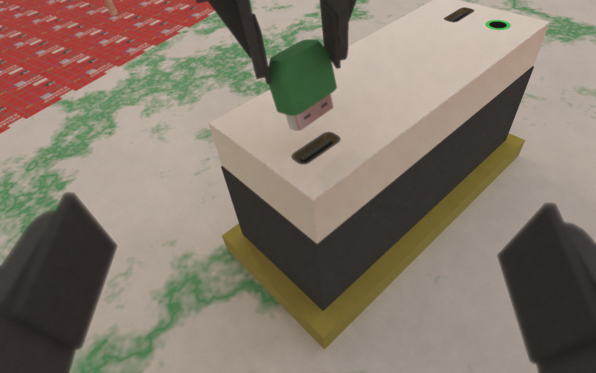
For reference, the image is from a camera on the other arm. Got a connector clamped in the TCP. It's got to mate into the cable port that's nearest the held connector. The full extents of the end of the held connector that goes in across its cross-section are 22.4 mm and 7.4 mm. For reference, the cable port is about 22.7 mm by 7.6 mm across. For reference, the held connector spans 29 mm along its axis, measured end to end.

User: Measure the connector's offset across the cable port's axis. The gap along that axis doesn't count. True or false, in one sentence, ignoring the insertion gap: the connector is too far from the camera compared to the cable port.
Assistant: True, it is too far from the camera.

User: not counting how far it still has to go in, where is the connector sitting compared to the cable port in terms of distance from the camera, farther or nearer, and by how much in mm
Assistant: farther, 4.1 mm

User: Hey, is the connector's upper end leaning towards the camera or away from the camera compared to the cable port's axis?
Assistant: away

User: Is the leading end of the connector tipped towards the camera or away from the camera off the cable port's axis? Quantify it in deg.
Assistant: towards, 8°

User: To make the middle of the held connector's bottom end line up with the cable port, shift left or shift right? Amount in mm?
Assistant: right, 0.9 mm

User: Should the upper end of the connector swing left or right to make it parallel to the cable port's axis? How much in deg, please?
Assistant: right, 9°

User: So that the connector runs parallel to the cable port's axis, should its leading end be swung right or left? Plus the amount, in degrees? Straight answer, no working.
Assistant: left, 9°

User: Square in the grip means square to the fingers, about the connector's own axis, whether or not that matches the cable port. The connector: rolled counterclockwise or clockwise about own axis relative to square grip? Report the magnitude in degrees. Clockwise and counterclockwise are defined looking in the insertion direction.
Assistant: counterclockwise, 31°
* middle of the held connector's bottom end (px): [312, 117]
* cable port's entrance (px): [316, 147]
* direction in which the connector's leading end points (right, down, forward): [0.25, 0.77, 0.59]
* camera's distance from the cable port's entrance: 17.0 cm
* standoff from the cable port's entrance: 13.5 mm
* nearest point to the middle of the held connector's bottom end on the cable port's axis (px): [314, 122]
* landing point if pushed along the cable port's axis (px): [314, 141]
